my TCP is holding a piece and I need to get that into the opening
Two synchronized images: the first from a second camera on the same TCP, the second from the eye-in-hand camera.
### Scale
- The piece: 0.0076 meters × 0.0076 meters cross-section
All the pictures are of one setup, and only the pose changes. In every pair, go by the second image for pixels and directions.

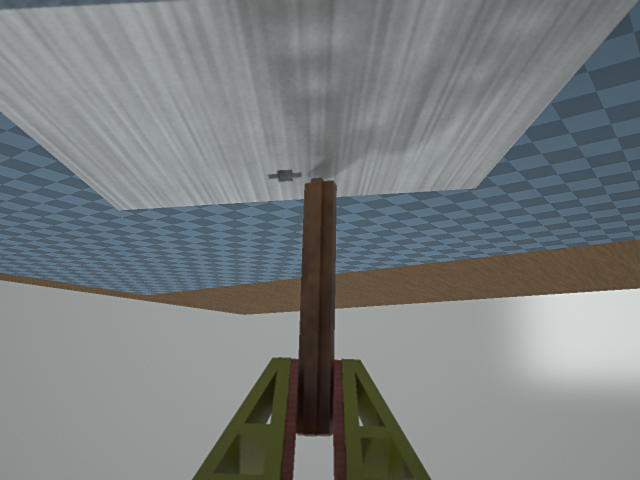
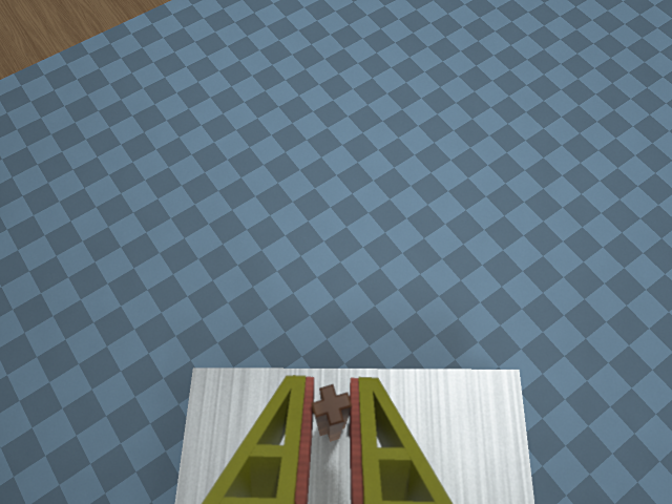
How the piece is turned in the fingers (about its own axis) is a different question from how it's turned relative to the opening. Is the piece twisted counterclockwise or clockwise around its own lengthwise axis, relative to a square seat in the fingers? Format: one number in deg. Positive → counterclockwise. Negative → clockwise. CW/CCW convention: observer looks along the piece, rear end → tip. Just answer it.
+18

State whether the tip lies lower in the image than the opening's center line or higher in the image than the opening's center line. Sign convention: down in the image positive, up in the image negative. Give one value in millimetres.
-0.5

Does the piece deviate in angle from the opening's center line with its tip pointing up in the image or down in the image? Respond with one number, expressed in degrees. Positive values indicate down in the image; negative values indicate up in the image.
-3

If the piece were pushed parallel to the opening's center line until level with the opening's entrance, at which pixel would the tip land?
(331, 428)

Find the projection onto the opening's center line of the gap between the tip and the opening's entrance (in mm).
2.2

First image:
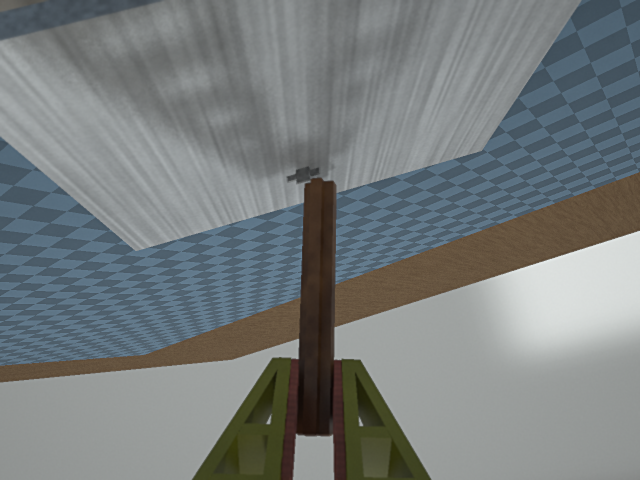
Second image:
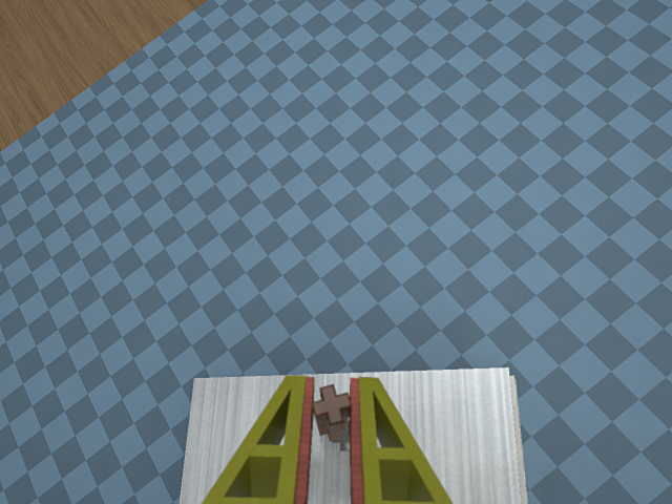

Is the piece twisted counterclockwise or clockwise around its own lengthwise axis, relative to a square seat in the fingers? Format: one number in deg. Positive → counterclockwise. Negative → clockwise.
+17

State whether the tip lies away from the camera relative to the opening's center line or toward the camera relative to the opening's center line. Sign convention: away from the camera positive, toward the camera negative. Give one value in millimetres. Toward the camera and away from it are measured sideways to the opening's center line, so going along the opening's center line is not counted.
+4.1

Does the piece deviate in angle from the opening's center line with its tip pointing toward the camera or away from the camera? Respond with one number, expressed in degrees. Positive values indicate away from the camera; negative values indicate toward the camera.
+18

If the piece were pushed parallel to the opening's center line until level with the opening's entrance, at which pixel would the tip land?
(333, 428)

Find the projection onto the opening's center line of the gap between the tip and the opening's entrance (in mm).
2.4
